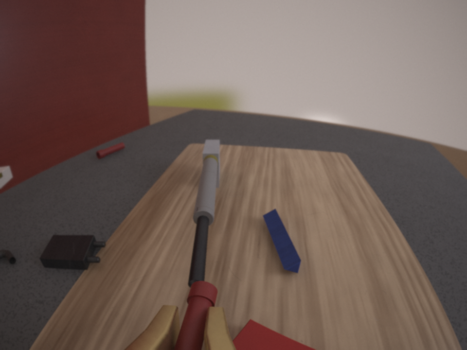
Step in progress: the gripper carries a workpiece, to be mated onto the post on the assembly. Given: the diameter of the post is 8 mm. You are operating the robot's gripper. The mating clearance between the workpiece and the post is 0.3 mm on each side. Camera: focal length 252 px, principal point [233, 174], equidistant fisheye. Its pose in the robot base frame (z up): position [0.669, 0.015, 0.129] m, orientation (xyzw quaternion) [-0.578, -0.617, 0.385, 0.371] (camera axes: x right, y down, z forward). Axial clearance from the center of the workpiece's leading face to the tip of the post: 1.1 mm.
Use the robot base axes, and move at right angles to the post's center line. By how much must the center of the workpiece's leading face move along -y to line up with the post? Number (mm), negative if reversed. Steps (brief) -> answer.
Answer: Move right ≈ -4.3 mm, along [-0.09, 0.99, -0.13]
Move to the far side ≈ 0.4 mm, along [0.01, -0.13, -0.99]
y: -4.3 × 0.99 + 0.4 × -0.13 = -4.3 mm
Answer: +4.3
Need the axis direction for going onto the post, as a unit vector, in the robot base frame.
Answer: [-1.00, -0.09, 0.00]
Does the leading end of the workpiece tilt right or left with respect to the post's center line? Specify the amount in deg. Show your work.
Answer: Leading end at [204, 289]
30 mm back along its center line: [189, 342]
If it were straight, that would be at [201, 343]
The difference has a component of 11.3 px left
At about 2.47 px/mm, that's 11.3 / 2.47 = 4.6 mm
Its tail end leans asin(4.6 / 30) = 9° that way, so its leading end points right
Answer: right, 9 degrees
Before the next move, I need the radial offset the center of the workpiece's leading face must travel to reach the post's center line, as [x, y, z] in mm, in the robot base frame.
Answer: [0.4, -4.3, 0.2]
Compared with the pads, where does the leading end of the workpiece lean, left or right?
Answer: right
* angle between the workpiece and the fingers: 29 degrees
